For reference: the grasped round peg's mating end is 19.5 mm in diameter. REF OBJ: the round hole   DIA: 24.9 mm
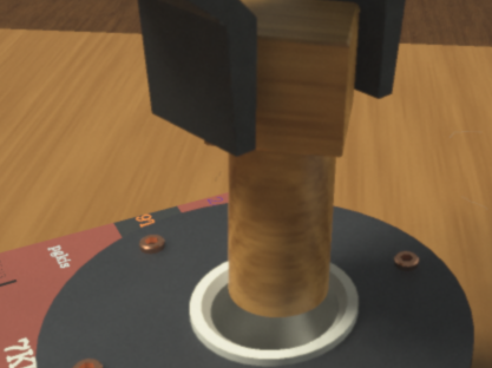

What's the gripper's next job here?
It's lined up and straight, so guide it straight in.
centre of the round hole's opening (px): (275, 299)
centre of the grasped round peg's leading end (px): (278, 285)
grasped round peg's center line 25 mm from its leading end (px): (282, 173)
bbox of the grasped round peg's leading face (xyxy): [228, 257, 328, 317]
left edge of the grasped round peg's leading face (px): (228, 286)
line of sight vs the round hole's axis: 51°
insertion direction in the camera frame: [-0.05, 0.90, 0.44]
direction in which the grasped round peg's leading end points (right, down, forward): [-0.08, 0.91, 0.41]
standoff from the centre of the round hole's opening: 0.0019 m
